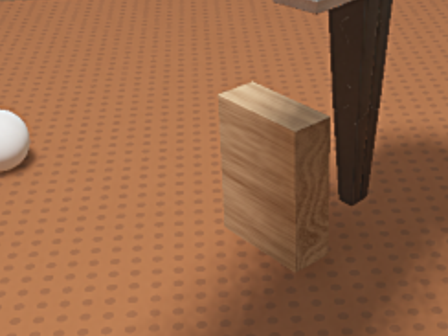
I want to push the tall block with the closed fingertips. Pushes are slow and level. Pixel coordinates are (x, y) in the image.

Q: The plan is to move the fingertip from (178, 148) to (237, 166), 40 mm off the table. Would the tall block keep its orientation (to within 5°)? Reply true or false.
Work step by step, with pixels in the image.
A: In the image, it goes mostly right.
The center of mass is at (273, 175).
The push's line passes through the center of mass.
Pushing right, through the center of mass, slides it with almost no turn.
Answer: true
